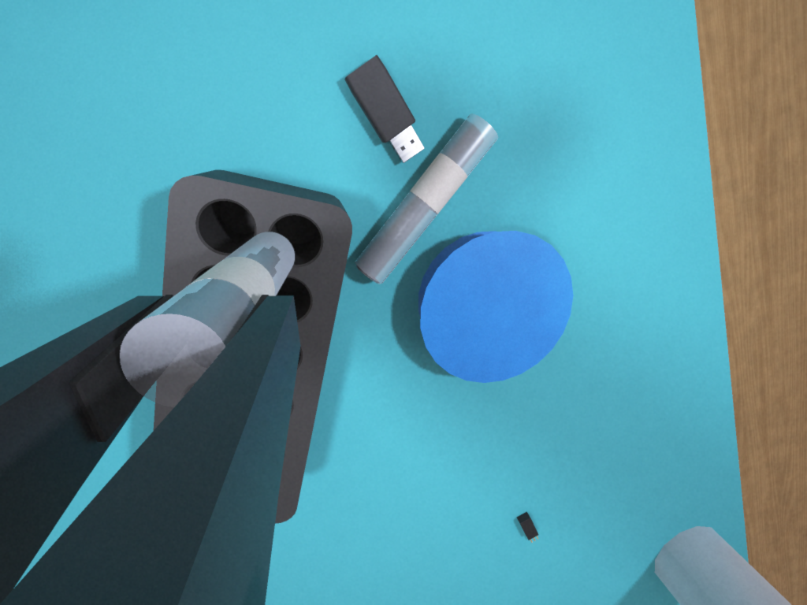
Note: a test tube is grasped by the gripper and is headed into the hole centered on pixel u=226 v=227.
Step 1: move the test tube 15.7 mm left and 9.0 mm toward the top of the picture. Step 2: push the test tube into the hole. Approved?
Not yet. Swing the test tube's tail end 5° right and 2° toward the bottom of the picture, pivoting on its tip. Then make that move, and push it straight in.
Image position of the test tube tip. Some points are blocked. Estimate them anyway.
[271, 254]
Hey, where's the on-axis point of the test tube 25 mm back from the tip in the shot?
[256, 271]
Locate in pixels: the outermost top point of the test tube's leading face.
[268, 233]
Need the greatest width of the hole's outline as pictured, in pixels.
58
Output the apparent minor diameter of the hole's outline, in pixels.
51
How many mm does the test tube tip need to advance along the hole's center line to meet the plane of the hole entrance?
Unclear from nearly end-on: roughly 2 to 20 mm. A side view would settle it.
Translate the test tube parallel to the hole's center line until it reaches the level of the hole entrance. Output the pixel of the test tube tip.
[273, 249]
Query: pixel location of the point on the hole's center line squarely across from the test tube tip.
[222, 232]
